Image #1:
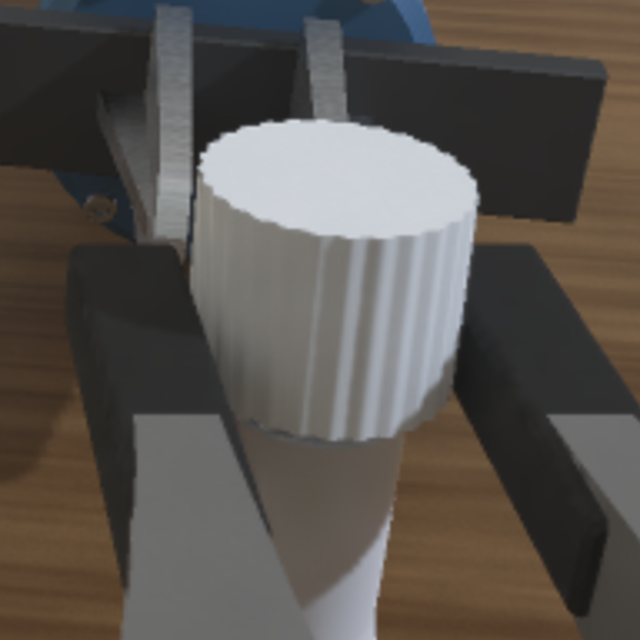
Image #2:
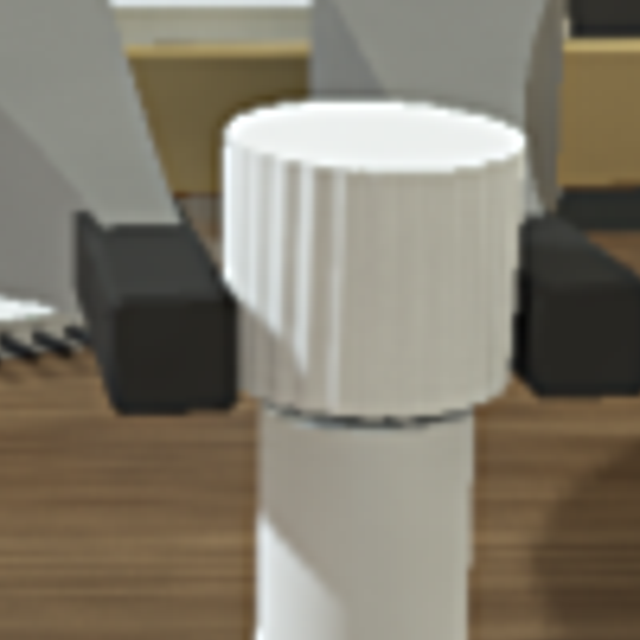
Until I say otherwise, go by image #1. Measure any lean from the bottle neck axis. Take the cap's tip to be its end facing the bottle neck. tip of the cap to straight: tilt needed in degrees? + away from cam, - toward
+3°
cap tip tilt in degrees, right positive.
2
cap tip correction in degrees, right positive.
-2
